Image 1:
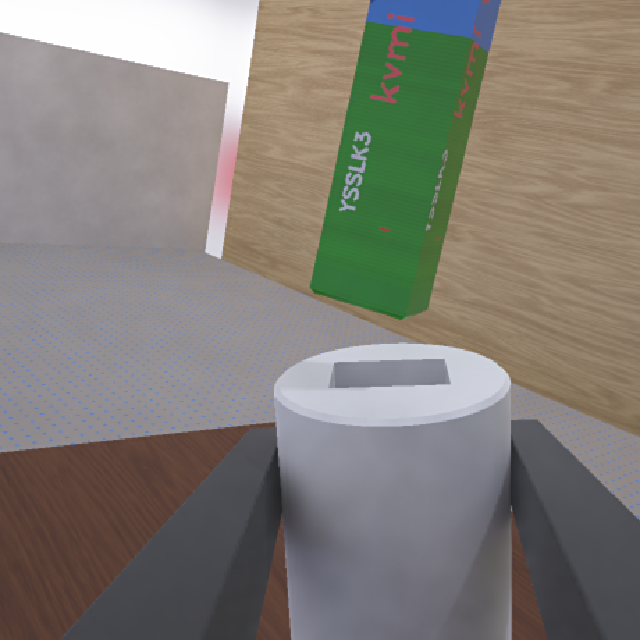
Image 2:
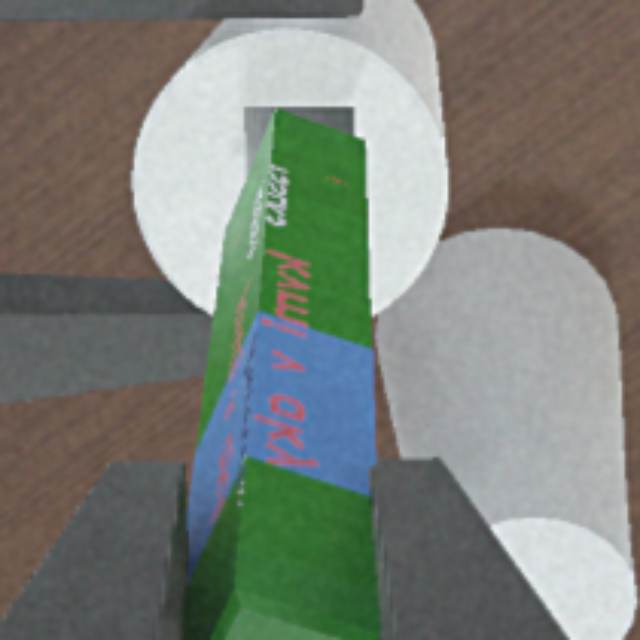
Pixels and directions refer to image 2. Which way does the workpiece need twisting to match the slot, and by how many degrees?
Counterclockwise, 22°

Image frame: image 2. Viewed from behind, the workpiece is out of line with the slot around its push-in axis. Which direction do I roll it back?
Counterclockwise

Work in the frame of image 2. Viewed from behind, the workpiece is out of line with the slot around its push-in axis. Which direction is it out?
Clockwise

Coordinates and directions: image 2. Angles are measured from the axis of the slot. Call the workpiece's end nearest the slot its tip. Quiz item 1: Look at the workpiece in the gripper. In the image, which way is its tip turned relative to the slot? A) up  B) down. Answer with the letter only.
A

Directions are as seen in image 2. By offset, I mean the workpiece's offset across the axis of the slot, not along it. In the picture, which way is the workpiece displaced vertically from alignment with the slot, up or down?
Up

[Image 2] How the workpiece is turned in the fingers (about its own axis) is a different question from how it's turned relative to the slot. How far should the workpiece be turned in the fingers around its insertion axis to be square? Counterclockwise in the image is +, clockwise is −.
21°

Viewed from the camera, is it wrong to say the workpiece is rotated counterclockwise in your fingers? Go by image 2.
Yes

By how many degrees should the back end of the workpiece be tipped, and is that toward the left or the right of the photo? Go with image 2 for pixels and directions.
2°, toward the left.
